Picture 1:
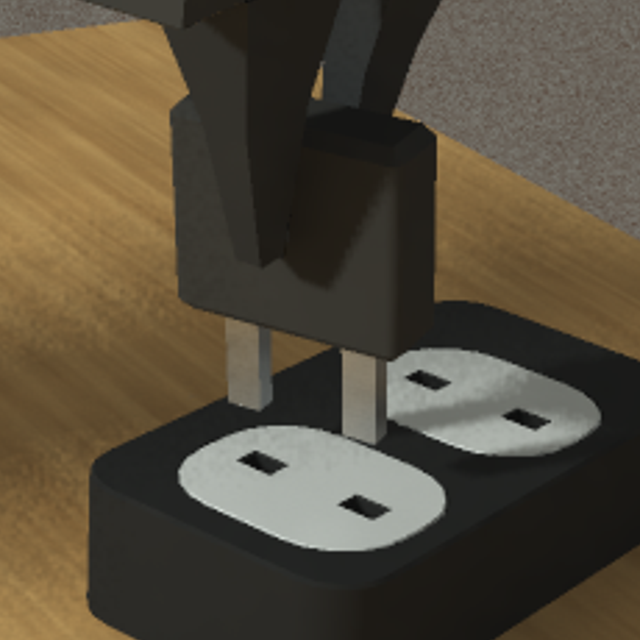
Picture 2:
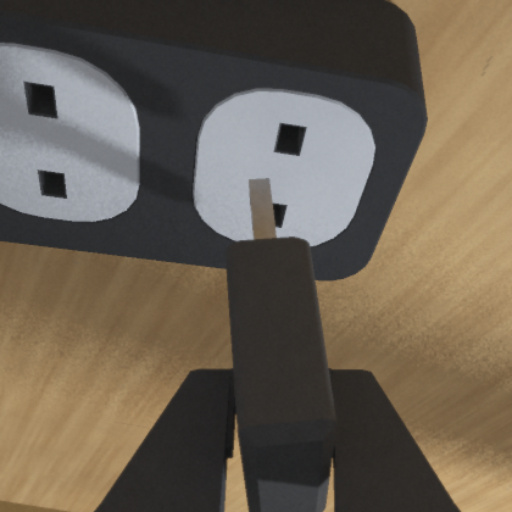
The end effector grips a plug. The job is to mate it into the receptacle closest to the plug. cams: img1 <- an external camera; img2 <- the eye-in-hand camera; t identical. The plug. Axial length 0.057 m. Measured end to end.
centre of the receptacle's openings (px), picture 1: (313, 484)
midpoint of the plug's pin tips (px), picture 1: (306, 419)
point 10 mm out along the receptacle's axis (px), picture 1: (316, 431)
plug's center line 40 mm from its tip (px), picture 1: (303, 206)
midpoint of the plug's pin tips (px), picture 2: (261, 226)
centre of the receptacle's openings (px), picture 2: (280, 179)
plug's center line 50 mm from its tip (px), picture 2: (285, 451)
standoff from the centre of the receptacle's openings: 9 mm
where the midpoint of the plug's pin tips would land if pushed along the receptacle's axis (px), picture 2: (262, 193)
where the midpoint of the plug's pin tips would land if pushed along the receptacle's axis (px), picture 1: (303, 469)
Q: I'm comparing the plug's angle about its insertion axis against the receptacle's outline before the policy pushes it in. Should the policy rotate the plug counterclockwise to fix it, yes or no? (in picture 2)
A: No.
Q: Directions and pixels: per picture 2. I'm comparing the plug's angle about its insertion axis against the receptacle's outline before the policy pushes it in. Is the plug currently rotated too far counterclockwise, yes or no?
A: Yes.
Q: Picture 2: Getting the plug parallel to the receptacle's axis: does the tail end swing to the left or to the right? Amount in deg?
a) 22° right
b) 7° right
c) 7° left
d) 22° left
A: c
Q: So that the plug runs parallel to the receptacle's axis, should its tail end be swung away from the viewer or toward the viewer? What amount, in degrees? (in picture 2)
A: toward, 1°
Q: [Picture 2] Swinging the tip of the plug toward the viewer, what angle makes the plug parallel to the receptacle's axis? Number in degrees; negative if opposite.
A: -1
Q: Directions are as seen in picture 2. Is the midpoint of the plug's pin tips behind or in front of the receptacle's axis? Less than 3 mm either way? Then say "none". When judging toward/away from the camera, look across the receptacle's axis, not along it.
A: behind
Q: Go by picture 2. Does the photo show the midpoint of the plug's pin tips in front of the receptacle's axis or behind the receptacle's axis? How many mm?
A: behind, 4 mm
